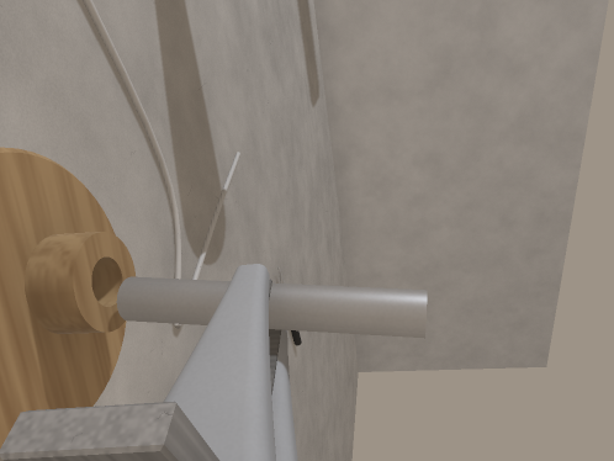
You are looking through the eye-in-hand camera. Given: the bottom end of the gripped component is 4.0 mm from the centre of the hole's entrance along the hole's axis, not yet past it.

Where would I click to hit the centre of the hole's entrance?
(108, 281)

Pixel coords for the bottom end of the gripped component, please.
(130, 298)

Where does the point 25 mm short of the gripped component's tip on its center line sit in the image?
(216, 303)

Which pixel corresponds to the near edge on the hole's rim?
(91, 282)

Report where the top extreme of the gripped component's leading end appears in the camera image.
(131, 276)

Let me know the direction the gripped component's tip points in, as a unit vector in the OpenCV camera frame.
[-0.99, -0.04, 0.13]

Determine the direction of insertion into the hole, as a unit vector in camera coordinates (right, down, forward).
[-0.99, 0.05, 0.09]

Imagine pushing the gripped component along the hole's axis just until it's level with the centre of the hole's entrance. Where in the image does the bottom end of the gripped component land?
(117, 299)

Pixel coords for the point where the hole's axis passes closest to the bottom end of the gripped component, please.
(121, 281)

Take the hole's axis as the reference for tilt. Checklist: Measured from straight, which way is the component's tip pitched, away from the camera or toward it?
The tip is pitched 2° away from the camera.

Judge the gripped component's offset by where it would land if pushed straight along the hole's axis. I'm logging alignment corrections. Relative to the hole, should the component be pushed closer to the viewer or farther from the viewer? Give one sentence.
It should be pushed closer to the viewer.

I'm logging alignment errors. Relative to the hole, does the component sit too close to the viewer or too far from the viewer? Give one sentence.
It sits too far from the viewer.

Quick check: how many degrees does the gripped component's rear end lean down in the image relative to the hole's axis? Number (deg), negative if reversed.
+5

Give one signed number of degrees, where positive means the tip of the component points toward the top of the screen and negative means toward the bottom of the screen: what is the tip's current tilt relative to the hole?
5
